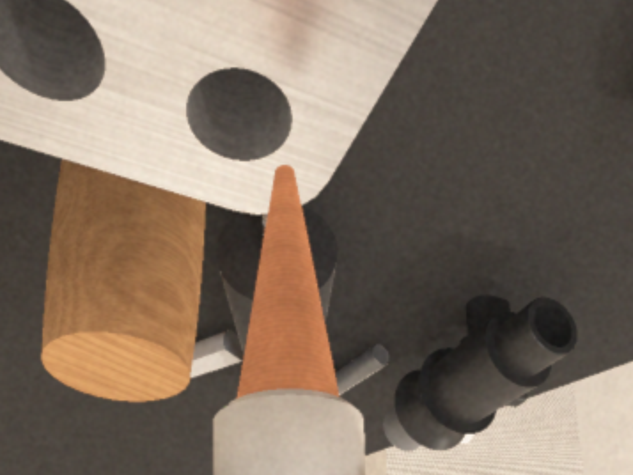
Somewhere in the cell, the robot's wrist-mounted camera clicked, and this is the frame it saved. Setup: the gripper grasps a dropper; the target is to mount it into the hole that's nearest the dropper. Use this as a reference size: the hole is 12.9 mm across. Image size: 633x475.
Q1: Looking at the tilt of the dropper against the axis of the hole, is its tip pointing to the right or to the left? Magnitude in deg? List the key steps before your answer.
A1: Tip at (284, 172)
30 mm back along its center line: (288, 413)
If it were straight, that would be at (280, 406)
The difference has a component of 8.5 px to the right
At about 9.4 px/mm, that's 8.5 / 9.4 = 0.9 mm
Its back end leans asin(0.9 / 30) = 2° that way, so its tip points to the left
Final answer: left, 2 degrees
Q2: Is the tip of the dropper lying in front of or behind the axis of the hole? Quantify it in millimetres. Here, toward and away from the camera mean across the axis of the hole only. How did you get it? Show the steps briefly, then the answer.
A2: Tip at (284, 172), hole at (239, 118)
Gap along the axis ≈ 8.1 mm
Pushed straight in, it lands at (285, 117)
Its miss has a component of 4.5 px toward the viewer
Scale that way ≈ 7.21 px/mm
Offset = 4.5 / 7.21 = 0.6 mm
Final answer: in front, 0.6 mm
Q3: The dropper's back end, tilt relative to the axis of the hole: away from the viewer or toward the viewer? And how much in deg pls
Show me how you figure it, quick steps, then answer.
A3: If it were straight, the dropper would be seen about 46° from end-on
It's seen about 49° from end-on
Its back end leans 49 - 46 = 3° away from the viewer, so its tip points toward the viewer
Final answer: away, 3 degrees
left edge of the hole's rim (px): (186, 114)
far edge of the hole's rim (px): (240, 160)
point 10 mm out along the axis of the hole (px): (236, 186)
